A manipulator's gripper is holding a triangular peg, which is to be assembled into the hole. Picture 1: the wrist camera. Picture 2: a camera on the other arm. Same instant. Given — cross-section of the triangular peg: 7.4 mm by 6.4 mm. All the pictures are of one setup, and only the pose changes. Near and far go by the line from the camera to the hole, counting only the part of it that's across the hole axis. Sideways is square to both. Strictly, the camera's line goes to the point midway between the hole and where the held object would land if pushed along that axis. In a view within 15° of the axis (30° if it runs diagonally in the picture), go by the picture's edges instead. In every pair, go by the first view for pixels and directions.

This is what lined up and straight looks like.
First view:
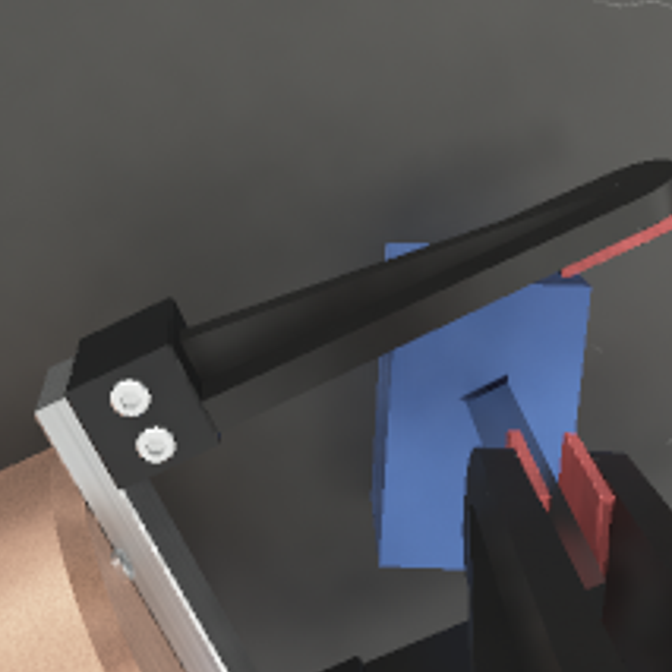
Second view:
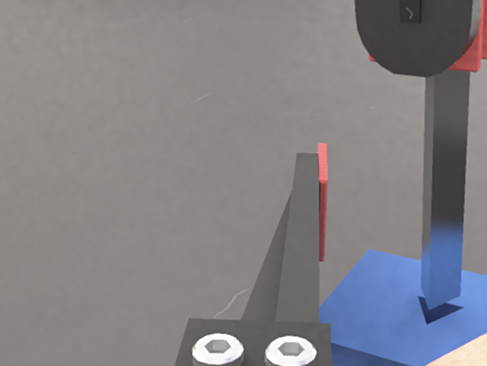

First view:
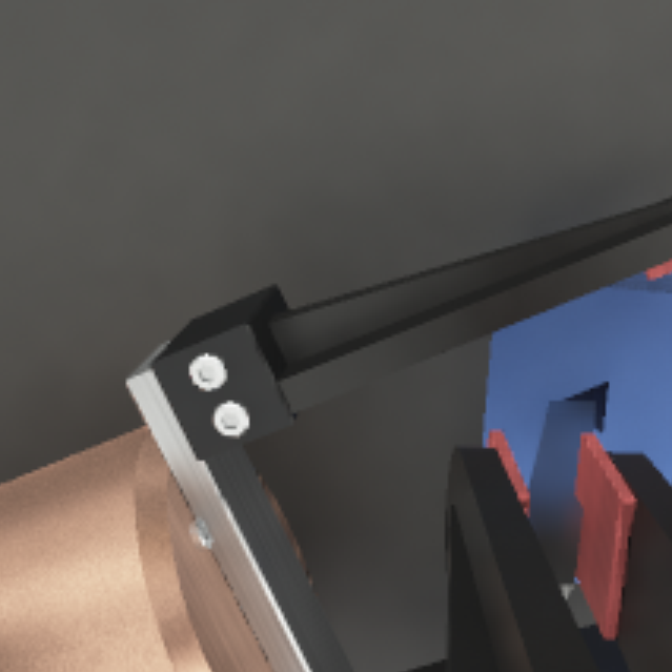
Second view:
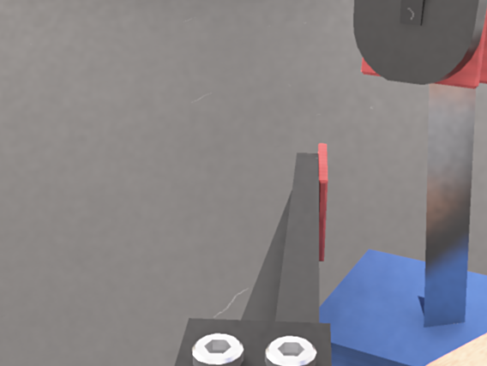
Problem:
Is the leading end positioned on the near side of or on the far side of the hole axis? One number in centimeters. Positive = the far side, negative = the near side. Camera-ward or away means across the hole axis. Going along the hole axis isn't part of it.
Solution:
0.17

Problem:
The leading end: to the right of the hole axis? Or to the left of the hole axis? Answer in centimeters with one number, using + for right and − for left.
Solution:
-0.23

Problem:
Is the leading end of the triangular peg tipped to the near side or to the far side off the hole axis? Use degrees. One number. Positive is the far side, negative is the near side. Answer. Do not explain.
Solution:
0
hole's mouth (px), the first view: (589, 405)
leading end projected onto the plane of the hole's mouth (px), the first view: (573, 413)
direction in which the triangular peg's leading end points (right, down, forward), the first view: [0.25, -0.28, 0.93]

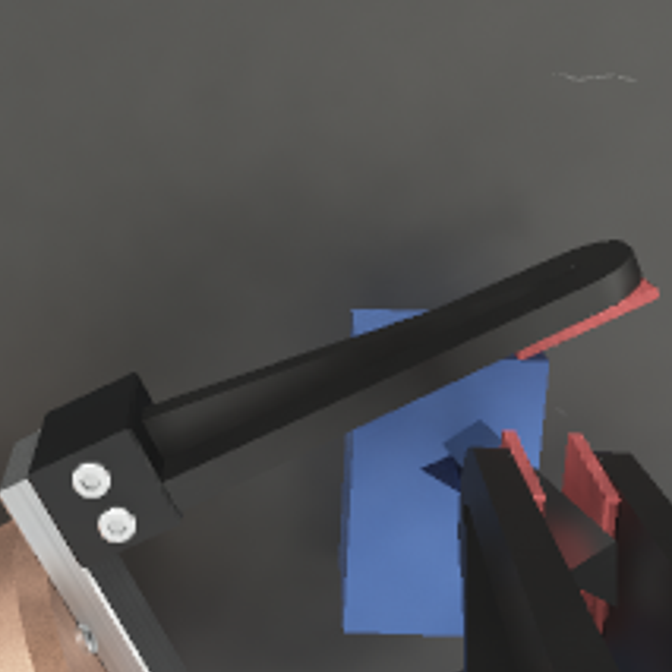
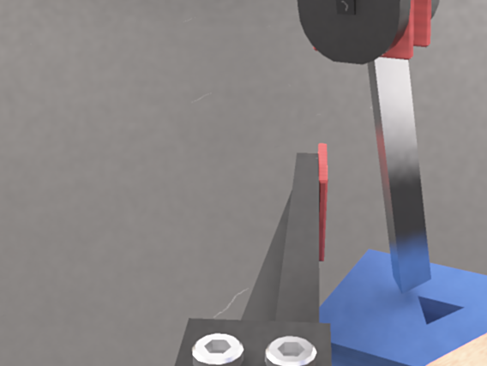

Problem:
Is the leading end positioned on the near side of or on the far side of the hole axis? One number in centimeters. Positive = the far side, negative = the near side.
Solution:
-0.49

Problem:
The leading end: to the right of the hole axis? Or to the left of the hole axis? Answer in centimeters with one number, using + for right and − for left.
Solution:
0.40

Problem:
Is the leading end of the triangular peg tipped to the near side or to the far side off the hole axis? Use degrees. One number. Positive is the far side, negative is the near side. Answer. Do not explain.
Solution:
7
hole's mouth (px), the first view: (451, 470)
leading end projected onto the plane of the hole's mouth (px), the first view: (465, 436)
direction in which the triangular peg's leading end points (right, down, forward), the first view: [-0.06, -0.17, 0.98]

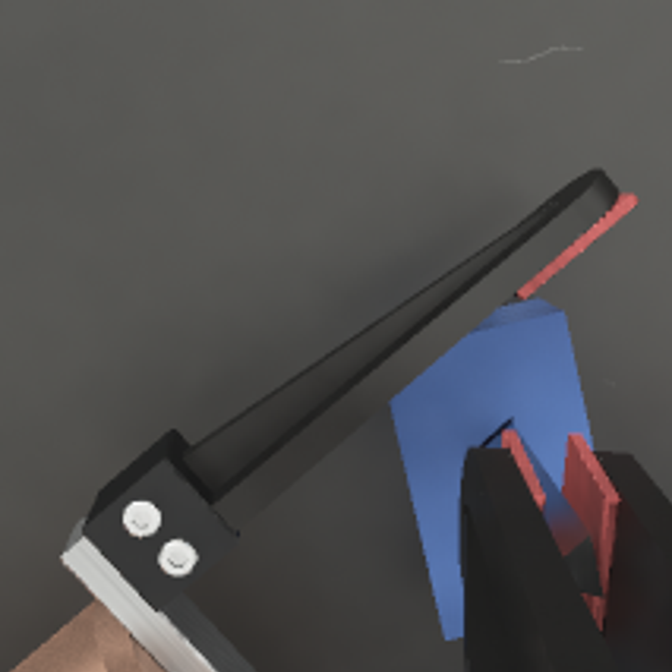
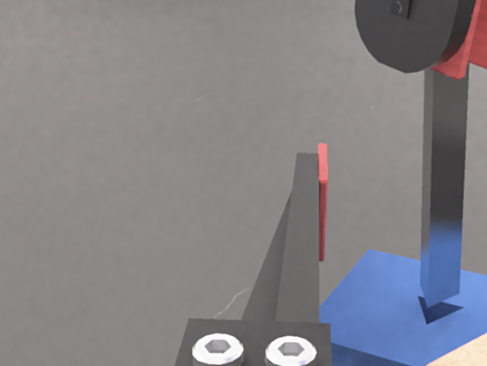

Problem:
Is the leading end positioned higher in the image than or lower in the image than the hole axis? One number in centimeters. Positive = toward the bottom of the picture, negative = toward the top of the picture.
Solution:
-0.02

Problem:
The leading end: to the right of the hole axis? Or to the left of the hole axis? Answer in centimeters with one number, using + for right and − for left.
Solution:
0.00

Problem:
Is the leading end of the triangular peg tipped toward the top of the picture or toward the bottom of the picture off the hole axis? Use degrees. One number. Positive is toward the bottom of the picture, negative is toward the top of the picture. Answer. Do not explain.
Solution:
0
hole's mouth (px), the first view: (502, 445)
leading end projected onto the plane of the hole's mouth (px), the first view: (502, 444)
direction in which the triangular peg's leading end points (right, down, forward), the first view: [0.05, -0.15, 0.99]
